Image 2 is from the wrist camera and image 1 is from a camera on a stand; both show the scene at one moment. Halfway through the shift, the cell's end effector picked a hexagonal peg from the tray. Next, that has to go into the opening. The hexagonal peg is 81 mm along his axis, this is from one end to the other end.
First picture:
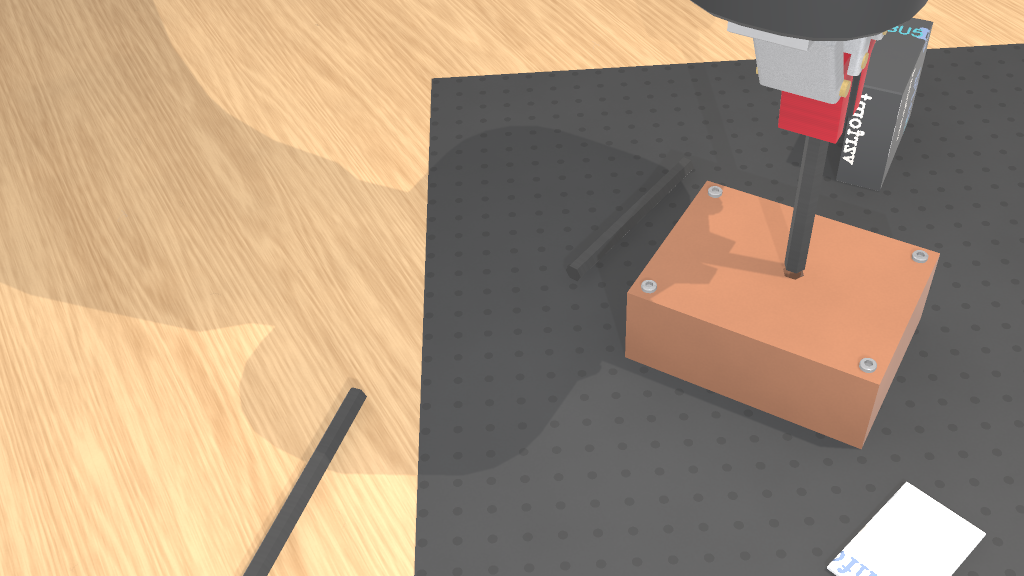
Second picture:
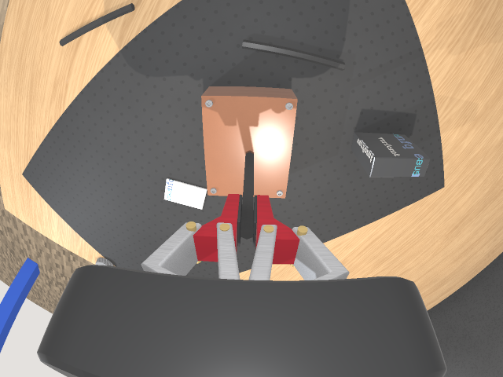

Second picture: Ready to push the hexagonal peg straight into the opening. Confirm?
Yes. It's lined up and straight, so slide it straight in.
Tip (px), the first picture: [794, 266]
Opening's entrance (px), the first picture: [793, 272]
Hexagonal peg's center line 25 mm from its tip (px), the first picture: [804, 209]
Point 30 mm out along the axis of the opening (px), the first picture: [805, 205]
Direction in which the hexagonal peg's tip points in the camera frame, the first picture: [0.04, 0.71, 0.70]
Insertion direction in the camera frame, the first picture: [0.05, 0.71, 0.71]
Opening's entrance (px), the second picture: [249, 154]
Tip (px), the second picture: [249, 156]
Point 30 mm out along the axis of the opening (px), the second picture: [248, 175]
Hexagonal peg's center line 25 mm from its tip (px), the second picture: [249, 173]
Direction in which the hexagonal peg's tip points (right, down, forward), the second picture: [0.01, -0.58, 0.82]
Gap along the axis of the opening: 2.8 mm
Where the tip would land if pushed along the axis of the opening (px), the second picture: [249, 154]
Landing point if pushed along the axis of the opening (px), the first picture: [793, 272]
